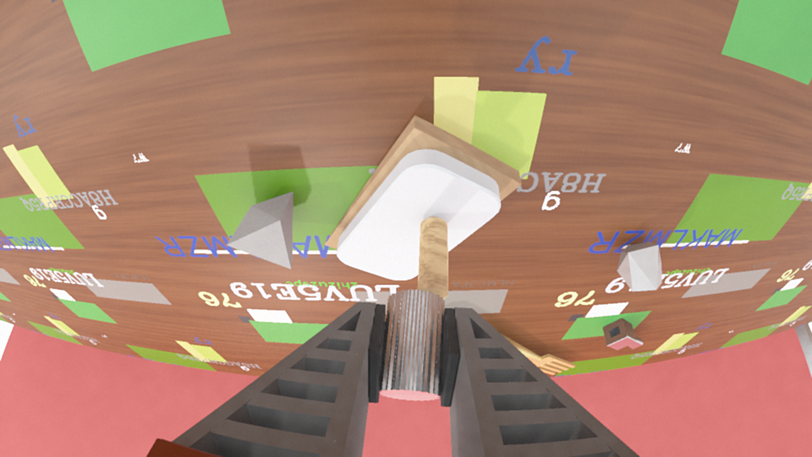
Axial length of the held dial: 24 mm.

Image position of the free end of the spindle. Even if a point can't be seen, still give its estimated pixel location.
(432, 299)
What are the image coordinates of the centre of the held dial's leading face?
(416, 301)
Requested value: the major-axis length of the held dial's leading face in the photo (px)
53 px
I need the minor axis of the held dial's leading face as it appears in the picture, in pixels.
21 px
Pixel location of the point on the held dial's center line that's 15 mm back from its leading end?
(412, 359)
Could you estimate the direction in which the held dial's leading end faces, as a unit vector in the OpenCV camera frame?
[0.08, -0.82, 0.57]
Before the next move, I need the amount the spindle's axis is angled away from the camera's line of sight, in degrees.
65 degrees
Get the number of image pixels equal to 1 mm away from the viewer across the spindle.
1.7
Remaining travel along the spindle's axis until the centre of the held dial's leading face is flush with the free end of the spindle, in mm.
1 mm
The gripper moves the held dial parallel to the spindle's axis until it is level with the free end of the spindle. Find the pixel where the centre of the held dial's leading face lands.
(416, 296)
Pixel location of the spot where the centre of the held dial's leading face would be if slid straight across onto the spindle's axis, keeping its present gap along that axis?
(432, 304)
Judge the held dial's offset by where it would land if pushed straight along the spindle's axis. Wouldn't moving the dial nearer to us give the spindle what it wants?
No
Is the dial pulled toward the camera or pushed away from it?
pulled
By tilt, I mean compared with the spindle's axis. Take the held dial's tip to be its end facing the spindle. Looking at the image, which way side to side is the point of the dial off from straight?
Right
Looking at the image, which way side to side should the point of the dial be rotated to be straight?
Left
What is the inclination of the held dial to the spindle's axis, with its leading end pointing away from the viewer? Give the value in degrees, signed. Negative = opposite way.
-1
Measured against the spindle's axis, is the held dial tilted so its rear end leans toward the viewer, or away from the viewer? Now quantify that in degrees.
away, 1 degree
